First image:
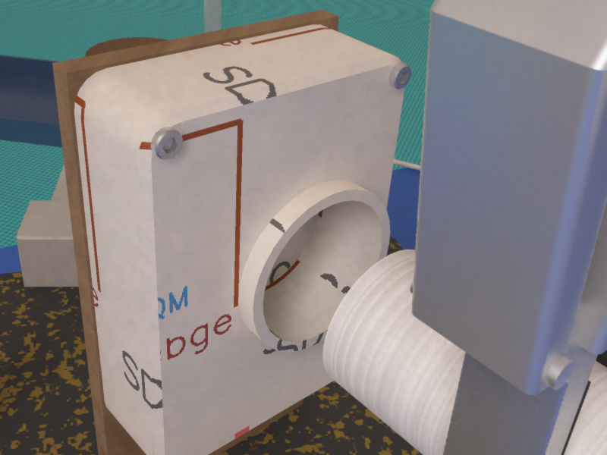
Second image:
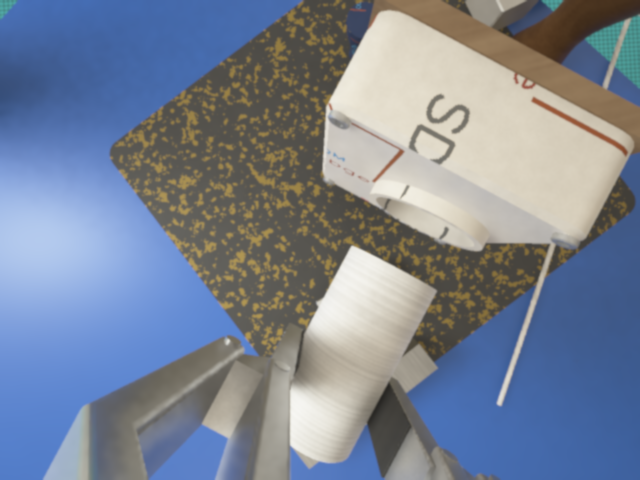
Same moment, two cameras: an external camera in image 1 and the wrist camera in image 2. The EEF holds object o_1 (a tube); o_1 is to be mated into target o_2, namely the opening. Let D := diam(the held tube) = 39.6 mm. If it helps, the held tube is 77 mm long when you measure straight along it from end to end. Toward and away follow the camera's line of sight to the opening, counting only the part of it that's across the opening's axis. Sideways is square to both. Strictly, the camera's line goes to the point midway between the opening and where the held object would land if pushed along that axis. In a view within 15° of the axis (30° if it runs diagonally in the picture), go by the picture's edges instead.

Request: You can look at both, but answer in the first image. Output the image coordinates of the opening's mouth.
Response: [325, 273]
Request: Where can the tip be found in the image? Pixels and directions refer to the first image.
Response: [380, 317]
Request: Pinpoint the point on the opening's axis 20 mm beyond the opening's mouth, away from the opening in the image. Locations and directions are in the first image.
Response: [377, 310]
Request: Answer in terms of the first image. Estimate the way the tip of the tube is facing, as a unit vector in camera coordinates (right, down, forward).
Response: [-0.65, -0.45, 0.61]
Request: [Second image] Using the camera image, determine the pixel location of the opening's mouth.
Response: [422, 222]
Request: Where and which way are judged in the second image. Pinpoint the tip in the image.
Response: [392, 267]
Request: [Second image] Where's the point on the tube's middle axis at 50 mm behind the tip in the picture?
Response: [337, 372]
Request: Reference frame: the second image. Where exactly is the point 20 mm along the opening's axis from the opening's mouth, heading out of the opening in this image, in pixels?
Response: [400, 264]
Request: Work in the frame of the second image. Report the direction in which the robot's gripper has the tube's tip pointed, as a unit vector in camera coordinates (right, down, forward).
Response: [0.47, -0.88, 0.00]
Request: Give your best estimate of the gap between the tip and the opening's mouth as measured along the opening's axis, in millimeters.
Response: 23 mm
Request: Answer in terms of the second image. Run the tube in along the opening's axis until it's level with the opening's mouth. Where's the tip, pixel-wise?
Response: [418, 220]
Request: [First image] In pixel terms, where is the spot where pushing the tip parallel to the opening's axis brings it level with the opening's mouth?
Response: [320, 274]
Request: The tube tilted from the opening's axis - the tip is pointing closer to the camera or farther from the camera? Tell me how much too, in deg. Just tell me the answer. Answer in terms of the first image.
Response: 0 deg
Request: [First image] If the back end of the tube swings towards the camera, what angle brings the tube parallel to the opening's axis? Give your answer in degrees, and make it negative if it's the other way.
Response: 0
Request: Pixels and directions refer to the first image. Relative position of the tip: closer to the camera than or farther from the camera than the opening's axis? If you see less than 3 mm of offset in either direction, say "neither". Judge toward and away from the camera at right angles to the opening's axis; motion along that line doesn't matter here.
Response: neither
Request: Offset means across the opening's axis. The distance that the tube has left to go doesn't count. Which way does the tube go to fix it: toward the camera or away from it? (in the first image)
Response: Away from the camera, 2 mm.
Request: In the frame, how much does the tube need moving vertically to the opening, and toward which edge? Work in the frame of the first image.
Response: 1 mm, toward the top edge
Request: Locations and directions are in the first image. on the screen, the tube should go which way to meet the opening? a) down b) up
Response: b
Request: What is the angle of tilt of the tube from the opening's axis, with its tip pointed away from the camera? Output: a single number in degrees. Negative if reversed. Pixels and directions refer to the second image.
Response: 0
